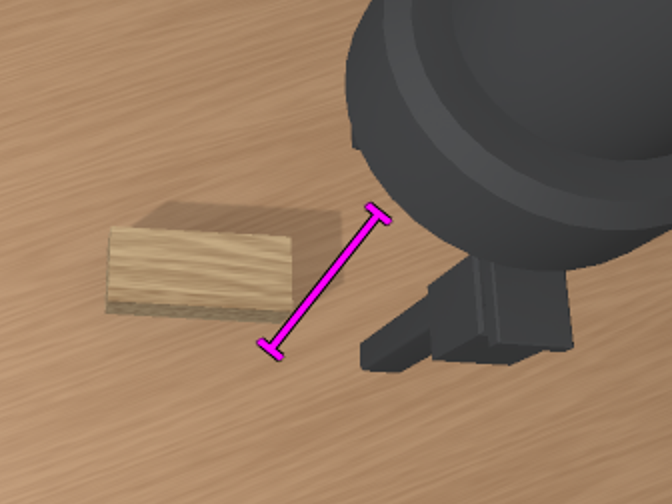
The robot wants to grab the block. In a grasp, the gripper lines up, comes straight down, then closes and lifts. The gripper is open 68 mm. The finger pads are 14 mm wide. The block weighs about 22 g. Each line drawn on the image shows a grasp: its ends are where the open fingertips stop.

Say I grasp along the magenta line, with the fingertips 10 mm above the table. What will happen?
A finger catches its edge, and pushes it aside.
